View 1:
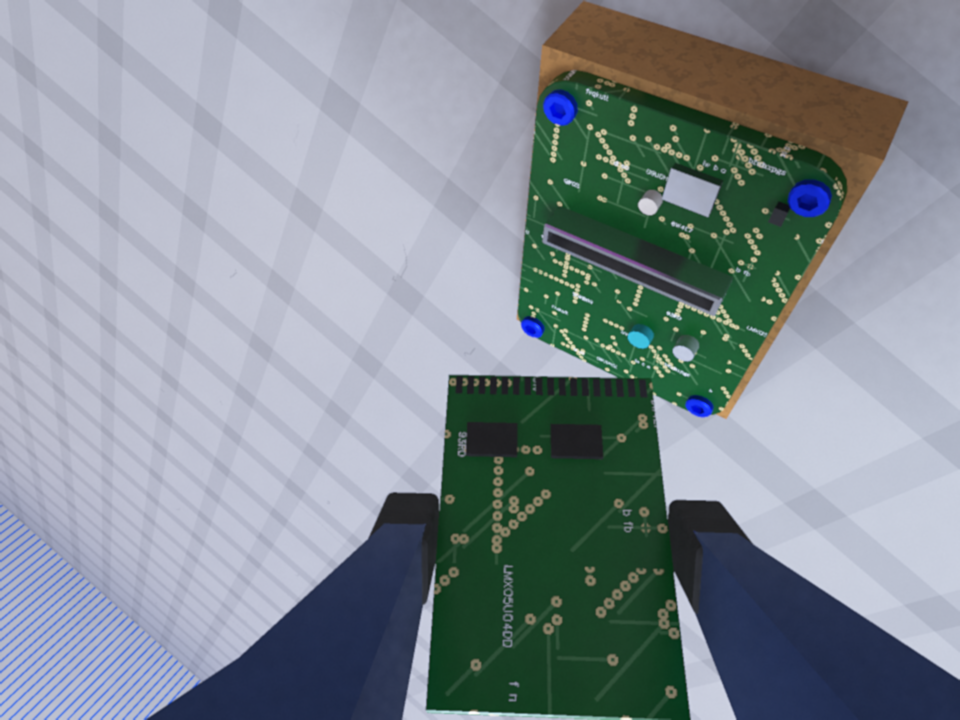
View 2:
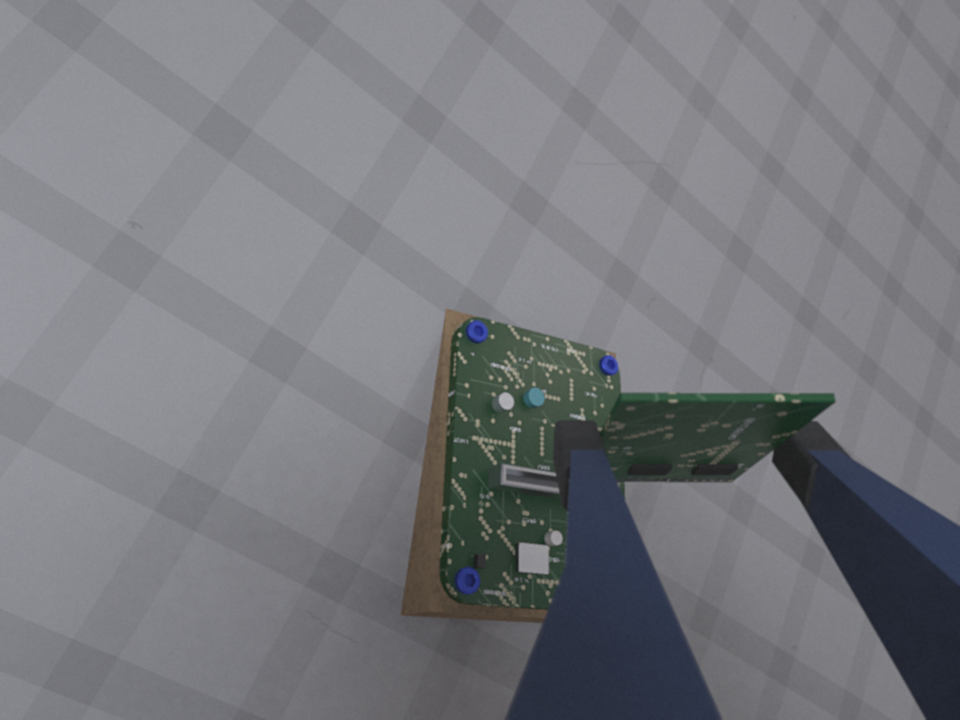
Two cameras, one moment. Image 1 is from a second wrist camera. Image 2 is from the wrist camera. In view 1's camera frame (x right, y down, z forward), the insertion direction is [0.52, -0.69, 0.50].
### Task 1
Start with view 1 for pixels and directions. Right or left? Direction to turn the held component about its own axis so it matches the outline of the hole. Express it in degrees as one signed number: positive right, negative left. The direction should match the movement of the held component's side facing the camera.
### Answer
1
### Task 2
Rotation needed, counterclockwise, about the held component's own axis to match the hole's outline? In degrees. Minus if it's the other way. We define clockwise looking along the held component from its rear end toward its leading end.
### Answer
-1
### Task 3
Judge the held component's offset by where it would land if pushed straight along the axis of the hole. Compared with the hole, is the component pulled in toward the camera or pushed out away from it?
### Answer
Pulled in
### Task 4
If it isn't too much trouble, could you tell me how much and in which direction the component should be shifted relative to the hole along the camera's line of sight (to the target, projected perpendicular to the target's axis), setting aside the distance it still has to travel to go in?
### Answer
4 mm away from the camera
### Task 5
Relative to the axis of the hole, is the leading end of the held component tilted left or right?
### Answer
left
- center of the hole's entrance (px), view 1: (626,270)
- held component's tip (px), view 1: (549,378)
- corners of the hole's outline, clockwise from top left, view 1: (548,230), (714,301), (709,311), (546,241)
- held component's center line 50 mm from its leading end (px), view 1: (556,687)
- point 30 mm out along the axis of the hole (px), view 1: (560,371)
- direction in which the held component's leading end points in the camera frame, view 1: [0.04, -0.84, 0.54]
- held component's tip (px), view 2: (654,479)
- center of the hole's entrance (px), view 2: (564,483)
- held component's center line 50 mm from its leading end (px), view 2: (721,404)
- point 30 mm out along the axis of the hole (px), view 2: (637,463)
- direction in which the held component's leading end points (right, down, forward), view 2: [-0.01, 0.41, 0.91]
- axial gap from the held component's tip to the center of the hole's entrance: 35 mm
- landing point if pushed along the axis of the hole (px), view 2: (564,500)
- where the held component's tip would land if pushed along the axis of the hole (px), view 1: (630,254)
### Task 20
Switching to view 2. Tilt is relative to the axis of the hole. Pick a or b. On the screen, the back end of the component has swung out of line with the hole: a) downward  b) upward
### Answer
b
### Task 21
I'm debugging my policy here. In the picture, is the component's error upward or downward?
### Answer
Downward
